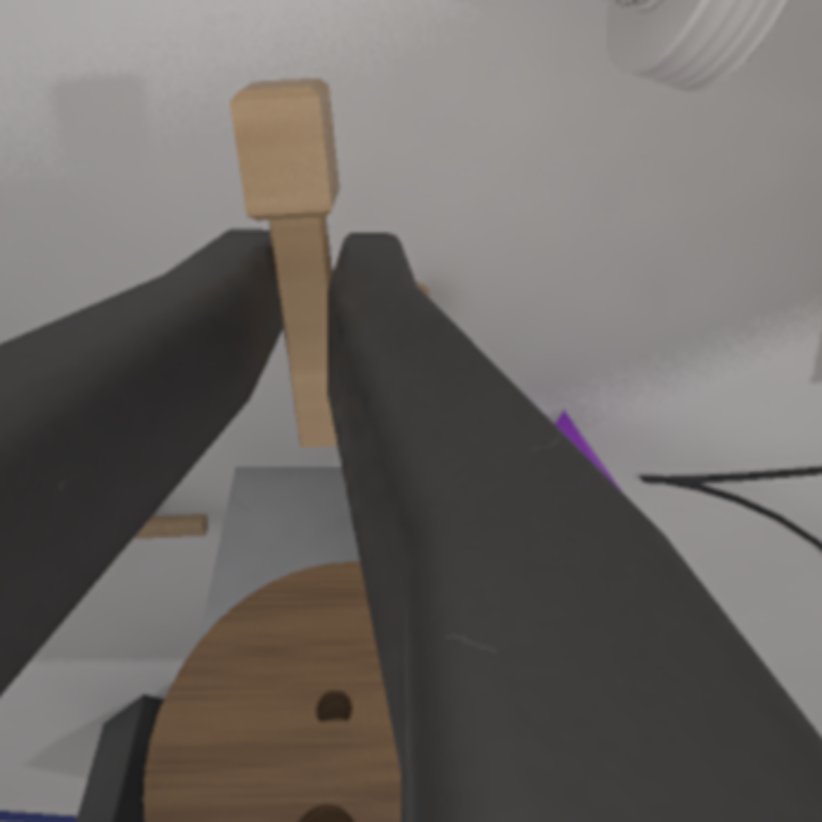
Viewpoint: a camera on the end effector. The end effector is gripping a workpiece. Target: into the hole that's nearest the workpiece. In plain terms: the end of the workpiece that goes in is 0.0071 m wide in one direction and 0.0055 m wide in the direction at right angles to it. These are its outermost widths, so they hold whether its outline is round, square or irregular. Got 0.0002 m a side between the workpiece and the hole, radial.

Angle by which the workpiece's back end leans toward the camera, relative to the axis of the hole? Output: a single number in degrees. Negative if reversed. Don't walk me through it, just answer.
-20
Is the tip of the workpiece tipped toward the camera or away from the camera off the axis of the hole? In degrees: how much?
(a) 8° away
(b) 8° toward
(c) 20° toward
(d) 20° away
c
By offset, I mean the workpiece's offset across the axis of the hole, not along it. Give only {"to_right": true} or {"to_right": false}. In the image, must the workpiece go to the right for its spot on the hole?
{"to_right": false}
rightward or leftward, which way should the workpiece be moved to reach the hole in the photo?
leftward
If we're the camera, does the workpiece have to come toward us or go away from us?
toward us
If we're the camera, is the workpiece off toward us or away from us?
away from us
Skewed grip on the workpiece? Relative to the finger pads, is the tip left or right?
right
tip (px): (325, 438)
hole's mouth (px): (334, 709)
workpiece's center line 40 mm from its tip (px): (289, 151)
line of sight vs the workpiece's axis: 57°
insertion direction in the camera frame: [-0.06, 0.76, 0.64]
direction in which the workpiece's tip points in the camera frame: [0.05, 0.93, 0.36]
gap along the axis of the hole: 85.4 mm
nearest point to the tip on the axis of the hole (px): (312, 462)
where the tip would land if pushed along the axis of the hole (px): (342, 688)
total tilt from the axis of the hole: 20°
